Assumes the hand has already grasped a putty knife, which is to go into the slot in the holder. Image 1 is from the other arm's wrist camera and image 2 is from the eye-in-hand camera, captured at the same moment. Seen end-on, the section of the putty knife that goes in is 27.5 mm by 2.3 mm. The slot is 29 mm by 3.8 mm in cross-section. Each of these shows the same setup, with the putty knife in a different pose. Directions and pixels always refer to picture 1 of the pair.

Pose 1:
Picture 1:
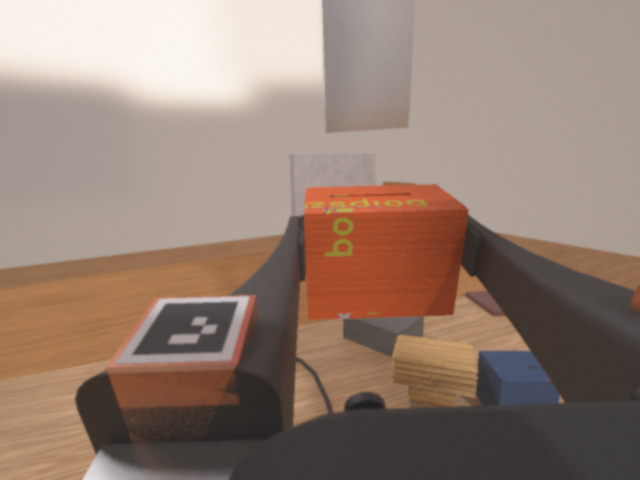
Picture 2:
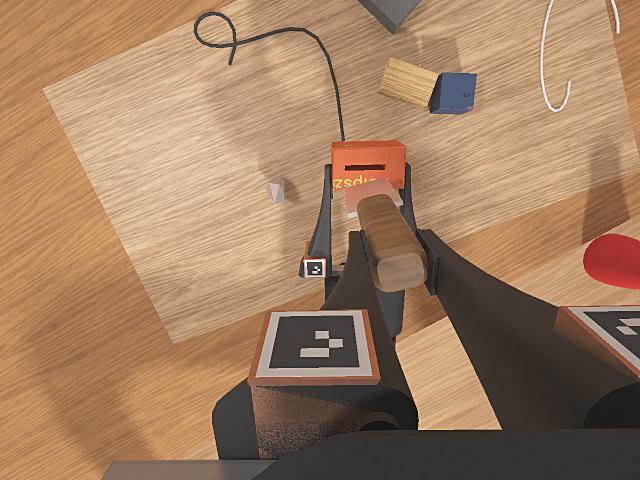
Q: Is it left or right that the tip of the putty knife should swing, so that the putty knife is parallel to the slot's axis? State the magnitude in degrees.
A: left, 1.3°
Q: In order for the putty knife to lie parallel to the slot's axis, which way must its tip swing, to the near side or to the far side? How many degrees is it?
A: far side, 1.1°
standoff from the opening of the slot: 2.27 cm

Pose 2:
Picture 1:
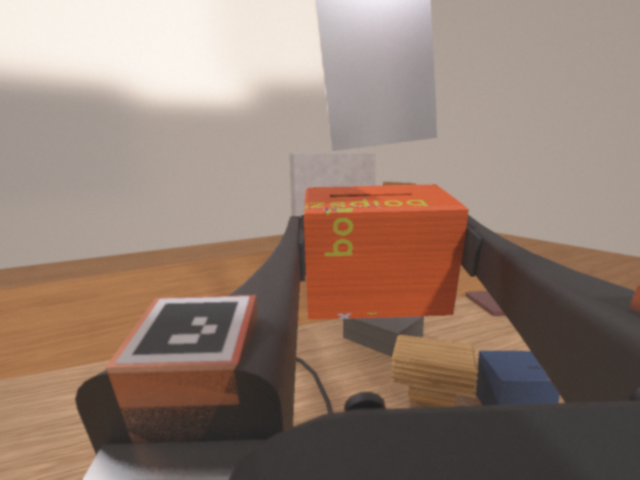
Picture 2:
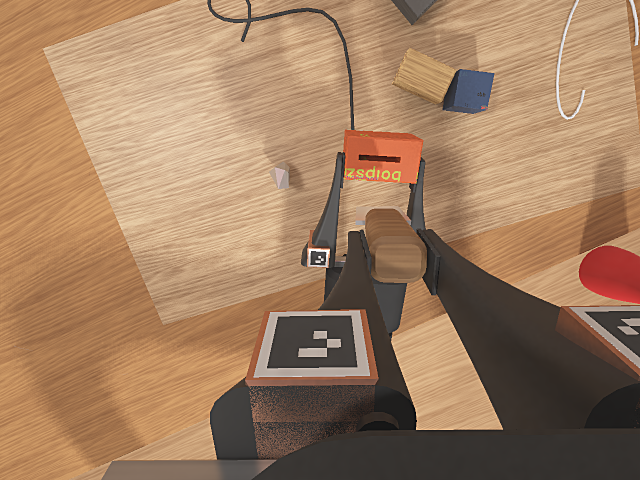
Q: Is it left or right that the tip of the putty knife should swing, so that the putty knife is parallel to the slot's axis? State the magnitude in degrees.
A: left, 7.5°
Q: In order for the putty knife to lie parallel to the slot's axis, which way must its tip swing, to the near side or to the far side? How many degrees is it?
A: far side, 9.2°
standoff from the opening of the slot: 2.12 cm

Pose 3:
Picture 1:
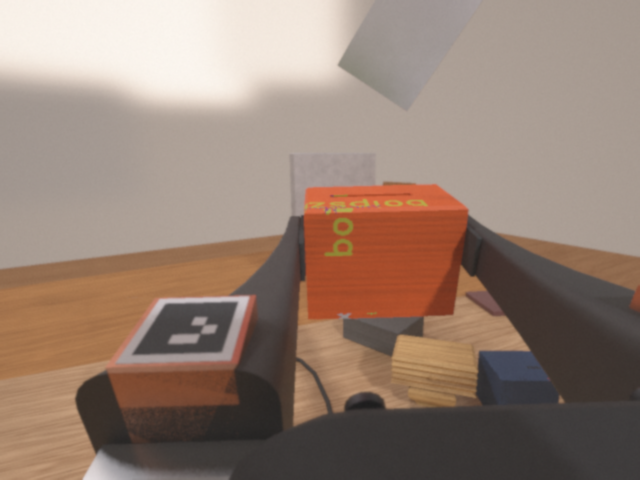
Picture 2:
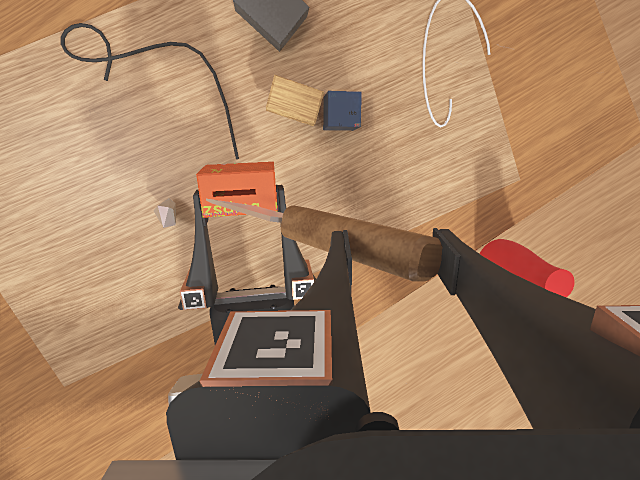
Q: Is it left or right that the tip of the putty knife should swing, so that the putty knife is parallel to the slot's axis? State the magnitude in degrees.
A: right, 33.2°
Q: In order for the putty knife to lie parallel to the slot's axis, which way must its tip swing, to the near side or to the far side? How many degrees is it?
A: far side, 8.6°
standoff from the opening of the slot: 3.48 cm

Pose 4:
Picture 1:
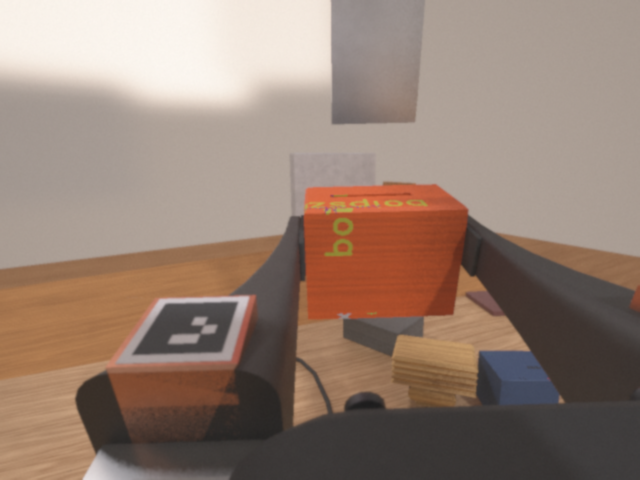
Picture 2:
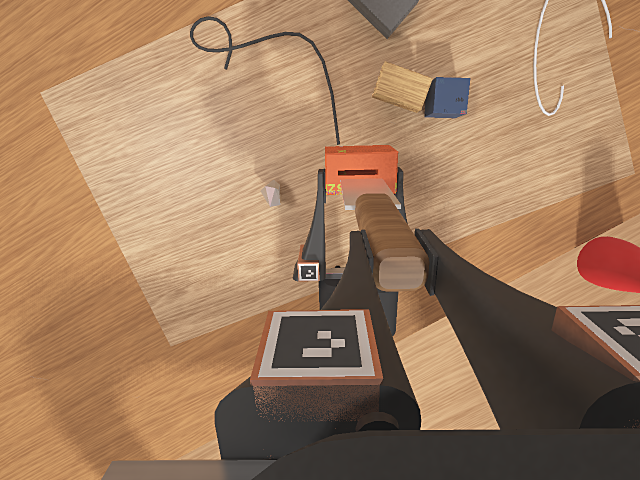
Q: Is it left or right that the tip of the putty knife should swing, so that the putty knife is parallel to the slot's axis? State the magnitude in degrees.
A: 0.0°
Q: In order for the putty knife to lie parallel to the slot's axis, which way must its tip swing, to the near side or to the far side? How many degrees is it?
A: 0.0°
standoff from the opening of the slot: 2.42 cm

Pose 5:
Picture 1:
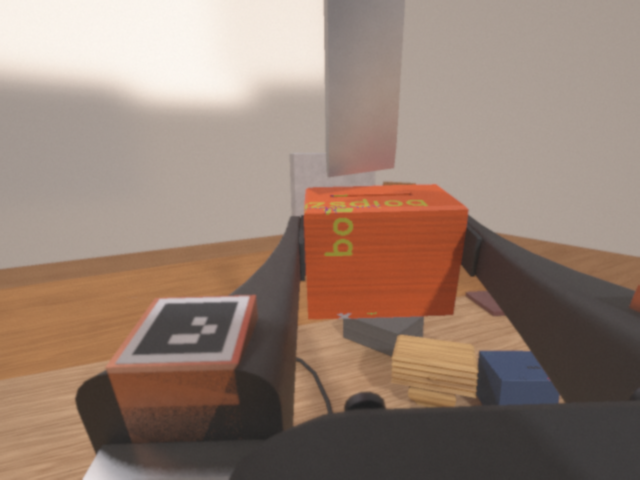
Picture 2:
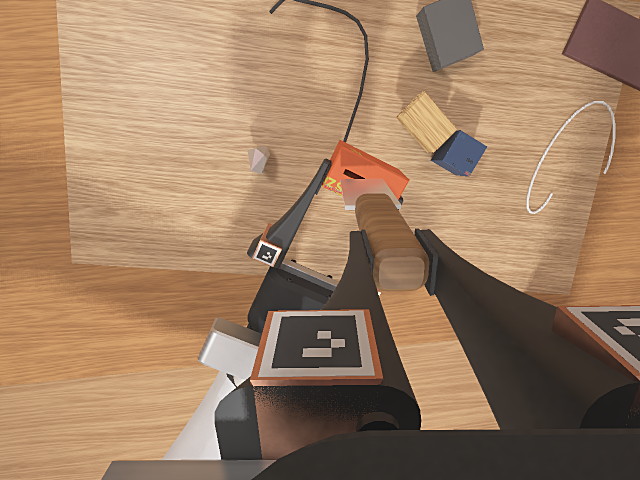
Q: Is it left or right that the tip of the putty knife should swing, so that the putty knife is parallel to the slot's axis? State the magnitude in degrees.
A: 0.0°
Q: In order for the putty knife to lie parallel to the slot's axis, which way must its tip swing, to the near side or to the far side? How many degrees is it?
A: 0.0°
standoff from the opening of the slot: 0.78 cm

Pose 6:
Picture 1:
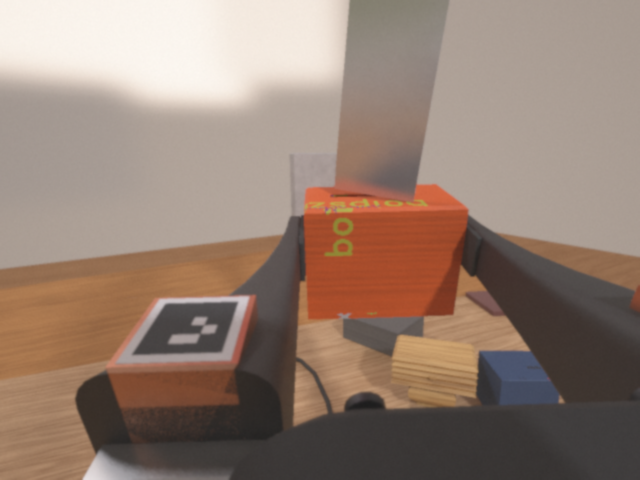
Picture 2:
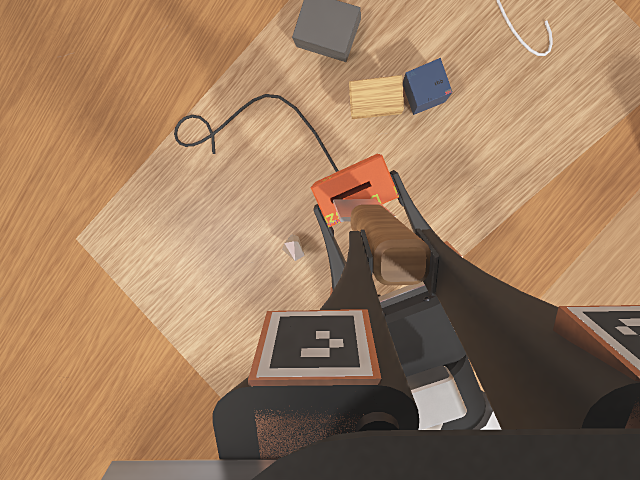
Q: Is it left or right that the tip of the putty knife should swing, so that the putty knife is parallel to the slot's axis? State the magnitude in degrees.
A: right, 5.1°
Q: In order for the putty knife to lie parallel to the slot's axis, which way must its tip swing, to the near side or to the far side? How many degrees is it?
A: near side, 1.3°
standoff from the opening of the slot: 0.14 cm
